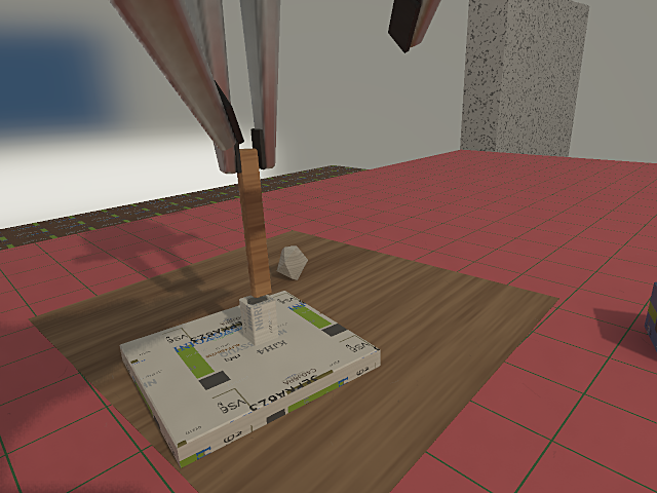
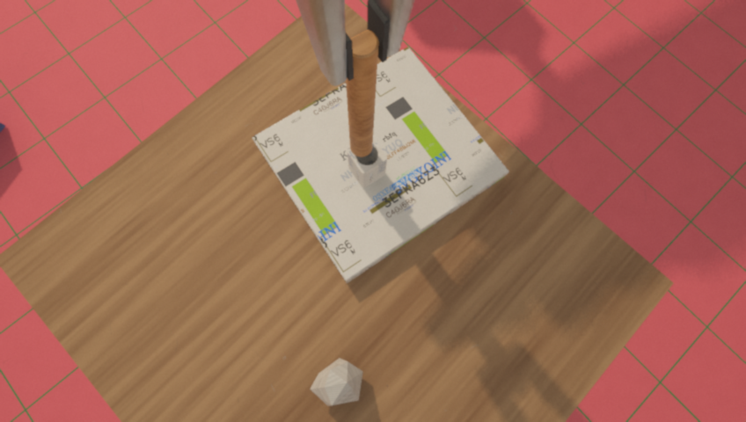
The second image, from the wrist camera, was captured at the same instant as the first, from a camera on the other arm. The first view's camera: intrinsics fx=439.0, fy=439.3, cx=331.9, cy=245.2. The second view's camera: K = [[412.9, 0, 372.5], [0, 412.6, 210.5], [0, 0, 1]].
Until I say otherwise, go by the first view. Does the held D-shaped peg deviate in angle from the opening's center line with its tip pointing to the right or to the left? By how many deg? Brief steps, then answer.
Tip at [261, 294]
50 mm back along its center line: [251, 204]
If it were straight, that would be at [252, 204]
The difference has a component of 1.1 px to the left
At about 2.01 px/mm, that's 1.1 / 2.01 = 0.5 mm
Its top leans asin(0.5 / 50) = 1° that way, so its tip points to the right
Answer: right, 1°
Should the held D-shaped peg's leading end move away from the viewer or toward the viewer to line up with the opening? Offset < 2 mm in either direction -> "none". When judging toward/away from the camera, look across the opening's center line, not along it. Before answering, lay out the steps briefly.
The first view: tip at [261, 294], opening at [257, 299]
The second view: tip at [361, 147], opening at [367, 154]
Let g be the gap along the axis, d the offset away from the first view's camera, and s the offset to the right in the first view
s ≈ 2.6 mm
In the first view it looks 2.6 mm out along the axis: 0.9 g + 0.43 d = 2.6
In the second view it looks 3.5 mm out along the axis: 0.39 g - 0.91 d - 0.14 s = 3.5
Solving: g = 4.1 mm, d = -2.5 mm
Answer: away
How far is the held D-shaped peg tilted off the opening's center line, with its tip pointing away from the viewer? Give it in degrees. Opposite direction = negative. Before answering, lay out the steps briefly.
If it were straight, the held D-shaped peg would be seen about 65° from end-on
It's seen about 65° from end-on
Its top leans 65 - 65 = 0°
Answer: 0
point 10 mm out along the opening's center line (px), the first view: [255, 283]
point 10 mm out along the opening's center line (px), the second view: [367, 145]
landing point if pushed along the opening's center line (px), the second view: [361, 150]
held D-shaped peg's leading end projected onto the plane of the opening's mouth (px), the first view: [262, 301]
